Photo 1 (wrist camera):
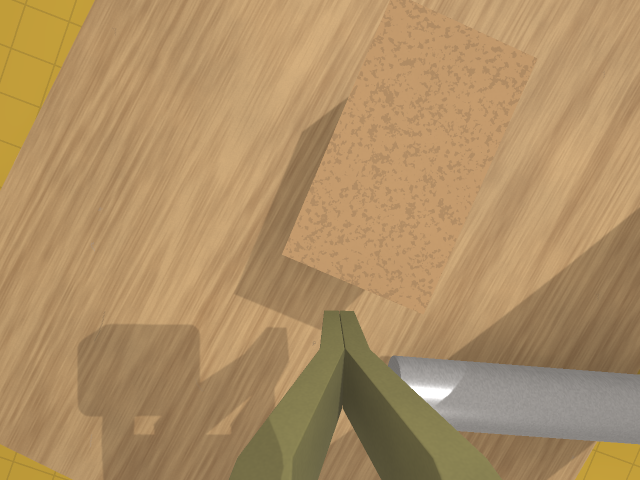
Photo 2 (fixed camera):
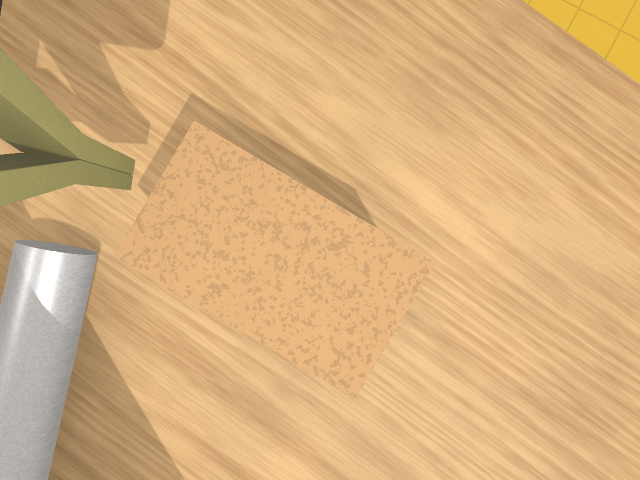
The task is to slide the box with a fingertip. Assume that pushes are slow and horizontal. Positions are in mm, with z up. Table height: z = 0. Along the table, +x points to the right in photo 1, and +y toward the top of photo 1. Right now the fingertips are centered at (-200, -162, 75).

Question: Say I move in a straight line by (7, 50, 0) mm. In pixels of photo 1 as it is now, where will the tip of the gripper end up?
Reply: (358, 201)

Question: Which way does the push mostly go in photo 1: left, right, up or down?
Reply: up

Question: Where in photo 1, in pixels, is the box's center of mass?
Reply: (383, 173)

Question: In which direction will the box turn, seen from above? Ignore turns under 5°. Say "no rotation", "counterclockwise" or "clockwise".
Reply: clockwise

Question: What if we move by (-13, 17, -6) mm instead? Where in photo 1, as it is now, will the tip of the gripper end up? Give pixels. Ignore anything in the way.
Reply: (304, 288)

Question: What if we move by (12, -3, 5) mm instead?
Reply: (371, 350)
